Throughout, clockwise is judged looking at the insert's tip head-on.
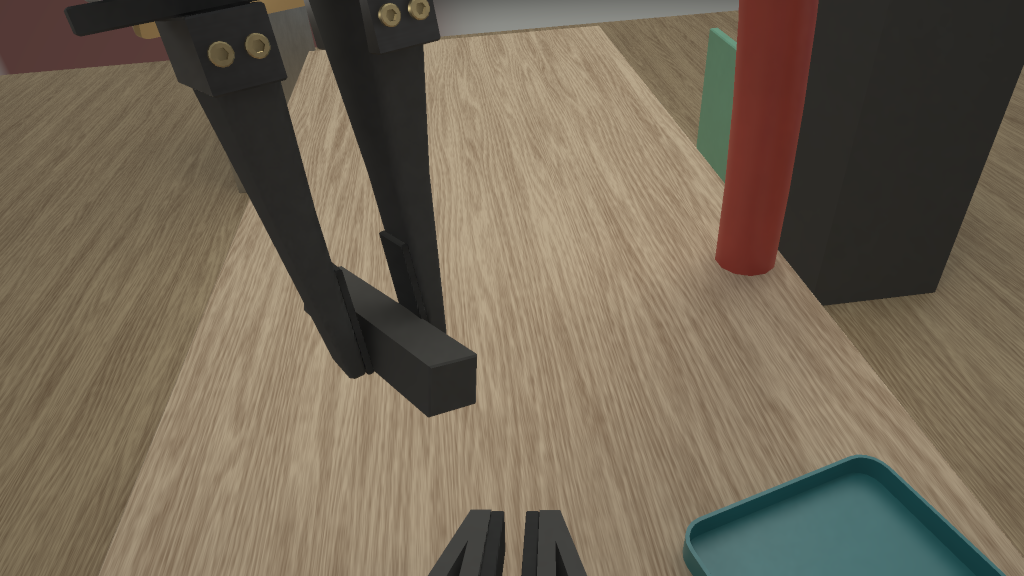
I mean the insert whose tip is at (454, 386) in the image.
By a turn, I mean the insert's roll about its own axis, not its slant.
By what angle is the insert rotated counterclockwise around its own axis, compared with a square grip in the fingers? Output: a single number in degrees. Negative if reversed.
-15
